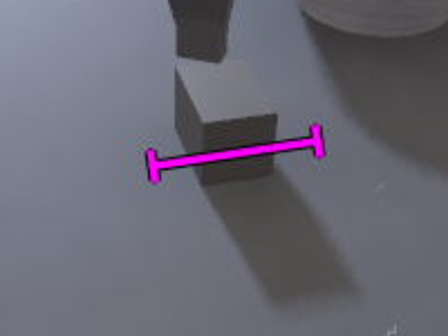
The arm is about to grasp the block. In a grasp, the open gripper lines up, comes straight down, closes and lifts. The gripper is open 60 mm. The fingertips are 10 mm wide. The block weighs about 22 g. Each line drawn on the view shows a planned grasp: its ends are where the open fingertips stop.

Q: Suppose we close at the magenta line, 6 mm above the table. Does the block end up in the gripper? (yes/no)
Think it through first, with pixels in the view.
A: Open fingertips: [152, 166] and [317, 141]
Way in: clear.
The fingers overlap it by 20 mm from their tips.
Width at the pads: 25 mm
Once gripped, the pads press on it head-on.
Weight: about 22 g
Center of mass: [223, 120], 11 mm horizontally from the middle of where it's gripped
The pads can hold that.
Answer: yes
